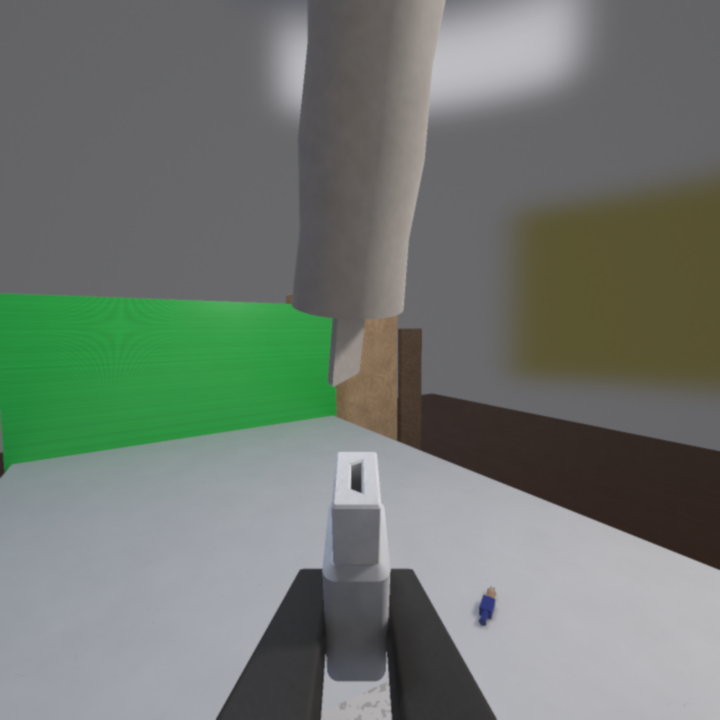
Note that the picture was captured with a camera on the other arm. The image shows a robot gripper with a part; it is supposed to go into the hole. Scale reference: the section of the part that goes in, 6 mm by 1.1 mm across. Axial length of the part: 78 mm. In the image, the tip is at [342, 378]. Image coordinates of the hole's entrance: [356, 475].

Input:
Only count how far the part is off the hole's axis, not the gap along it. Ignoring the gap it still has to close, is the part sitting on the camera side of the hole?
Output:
Yes
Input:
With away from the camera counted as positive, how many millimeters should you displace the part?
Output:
2.6 mm
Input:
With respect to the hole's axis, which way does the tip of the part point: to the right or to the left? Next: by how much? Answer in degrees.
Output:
Left, 6°
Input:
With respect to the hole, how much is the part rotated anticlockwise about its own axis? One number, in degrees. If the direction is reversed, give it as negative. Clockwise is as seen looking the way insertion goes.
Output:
-31
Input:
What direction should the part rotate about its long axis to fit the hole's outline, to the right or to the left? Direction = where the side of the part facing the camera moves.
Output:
Right
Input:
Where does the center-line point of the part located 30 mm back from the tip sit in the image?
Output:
[369, 85]
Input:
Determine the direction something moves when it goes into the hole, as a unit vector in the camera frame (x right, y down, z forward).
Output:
[0.00, 0.94, 0.34]
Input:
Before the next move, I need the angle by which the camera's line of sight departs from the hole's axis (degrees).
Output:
51°
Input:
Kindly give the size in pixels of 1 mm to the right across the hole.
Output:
7.0
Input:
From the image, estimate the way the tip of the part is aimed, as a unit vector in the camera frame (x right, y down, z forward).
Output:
[-0.10, 0.94, 0.32]
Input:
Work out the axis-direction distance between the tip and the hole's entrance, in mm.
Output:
16.3 mm
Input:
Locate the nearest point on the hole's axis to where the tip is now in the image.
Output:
[356, 370]
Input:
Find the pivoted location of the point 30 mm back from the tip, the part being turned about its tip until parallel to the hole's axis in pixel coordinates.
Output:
[338, 81]
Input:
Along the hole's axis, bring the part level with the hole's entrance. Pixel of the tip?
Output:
[344, 488]
